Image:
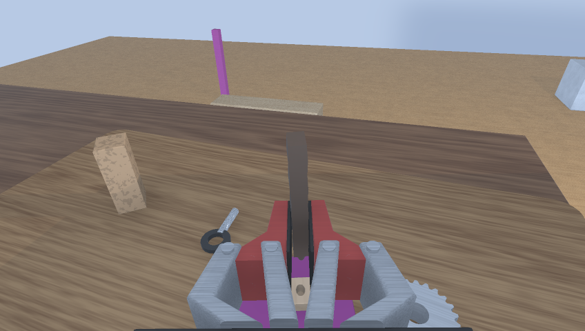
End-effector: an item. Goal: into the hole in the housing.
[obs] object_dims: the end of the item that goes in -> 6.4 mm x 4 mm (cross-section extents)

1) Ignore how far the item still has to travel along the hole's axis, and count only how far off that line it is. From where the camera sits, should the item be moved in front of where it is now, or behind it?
behind
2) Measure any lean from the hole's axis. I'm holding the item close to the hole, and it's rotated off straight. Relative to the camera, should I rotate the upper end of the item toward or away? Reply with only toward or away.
away
